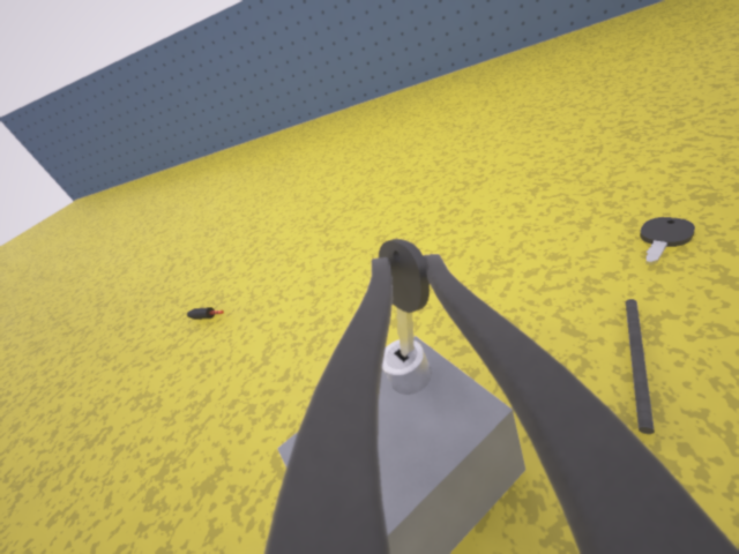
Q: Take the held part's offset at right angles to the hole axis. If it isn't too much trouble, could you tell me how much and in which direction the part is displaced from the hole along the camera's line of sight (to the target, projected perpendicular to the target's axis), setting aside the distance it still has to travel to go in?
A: 1 mm toward the camera
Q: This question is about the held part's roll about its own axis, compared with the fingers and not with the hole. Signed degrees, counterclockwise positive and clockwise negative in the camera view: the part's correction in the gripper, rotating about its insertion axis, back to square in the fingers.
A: -32°
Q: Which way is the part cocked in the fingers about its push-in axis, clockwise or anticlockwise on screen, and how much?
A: anticlockwise, 32°
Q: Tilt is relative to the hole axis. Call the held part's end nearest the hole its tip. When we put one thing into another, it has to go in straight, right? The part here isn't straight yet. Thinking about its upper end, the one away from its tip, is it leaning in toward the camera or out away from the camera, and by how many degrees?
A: Out away from the camera, 12 degrees.
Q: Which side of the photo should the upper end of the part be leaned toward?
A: The left.
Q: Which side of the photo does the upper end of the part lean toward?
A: The right.
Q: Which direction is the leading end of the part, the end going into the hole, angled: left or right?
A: left
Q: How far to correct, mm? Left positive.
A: 2 mm
